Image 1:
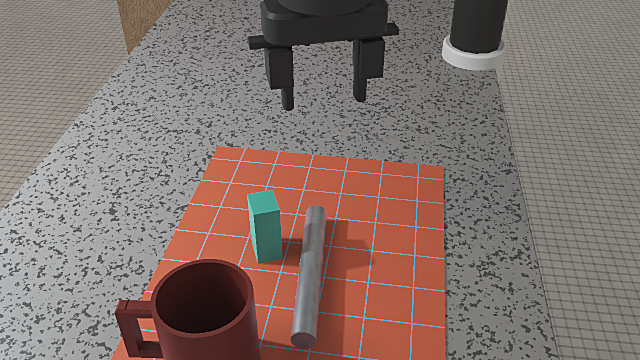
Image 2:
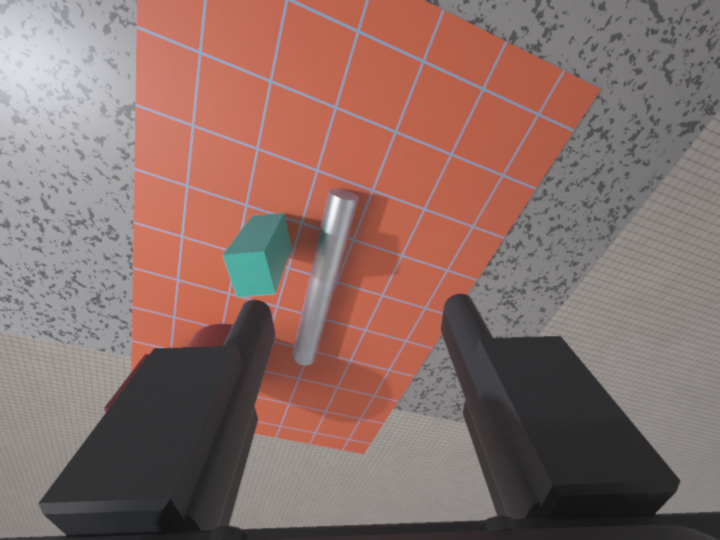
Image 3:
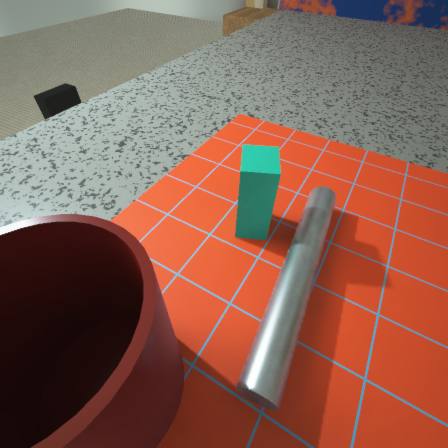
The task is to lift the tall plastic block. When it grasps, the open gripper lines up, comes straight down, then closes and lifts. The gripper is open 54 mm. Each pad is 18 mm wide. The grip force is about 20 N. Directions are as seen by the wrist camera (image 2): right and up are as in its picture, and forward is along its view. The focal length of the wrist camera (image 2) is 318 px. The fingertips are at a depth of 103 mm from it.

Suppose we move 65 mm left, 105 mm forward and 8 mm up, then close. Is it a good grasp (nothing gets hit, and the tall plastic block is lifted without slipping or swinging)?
Yes.

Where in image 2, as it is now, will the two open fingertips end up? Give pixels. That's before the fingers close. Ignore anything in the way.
[217, 282] and [300, 279]
